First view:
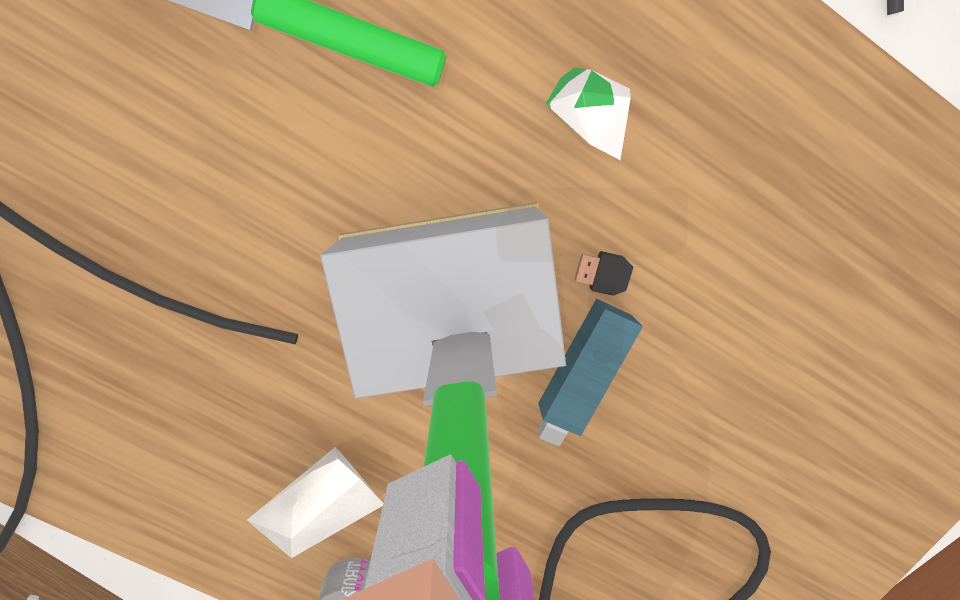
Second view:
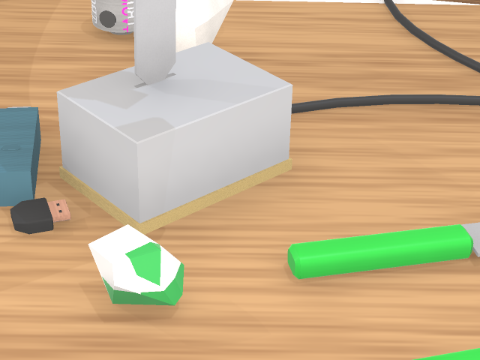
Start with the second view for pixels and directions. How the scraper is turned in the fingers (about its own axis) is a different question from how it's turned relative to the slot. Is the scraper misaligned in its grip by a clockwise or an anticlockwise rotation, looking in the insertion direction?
Clockwise
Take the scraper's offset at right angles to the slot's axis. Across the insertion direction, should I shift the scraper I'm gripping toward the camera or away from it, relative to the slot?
I should shift it away from the camera.
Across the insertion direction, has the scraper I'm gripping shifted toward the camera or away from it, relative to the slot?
It has shifted toward the camera.
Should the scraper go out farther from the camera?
Yes
